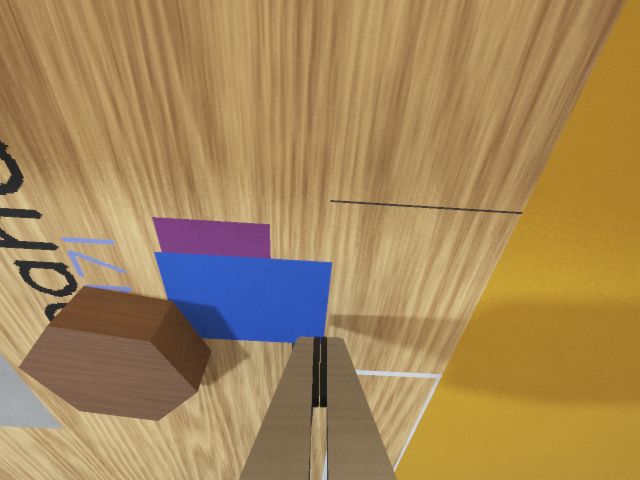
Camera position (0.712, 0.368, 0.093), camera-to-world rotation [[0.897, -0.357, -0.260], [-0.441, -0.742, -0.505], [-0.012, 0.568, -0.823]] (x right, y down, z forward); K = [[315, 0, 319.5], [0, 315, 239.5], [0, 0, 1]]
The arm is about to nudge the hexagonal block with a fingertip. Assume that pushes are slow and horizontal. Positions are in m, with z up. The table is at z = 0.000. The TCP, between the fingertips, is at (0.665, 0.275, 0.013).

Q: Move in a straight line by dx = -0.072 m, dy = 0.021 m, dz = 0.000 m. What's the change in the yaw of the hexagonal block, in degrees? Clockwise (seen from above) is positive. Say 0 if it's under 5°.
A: 0

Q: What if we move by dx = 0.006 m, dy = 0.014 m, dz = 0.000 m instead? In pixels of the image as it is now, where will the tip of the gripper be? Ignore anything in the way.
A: (317, 314)

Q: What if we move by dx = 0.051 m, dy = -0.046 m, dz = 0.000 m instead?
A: (473, 371)
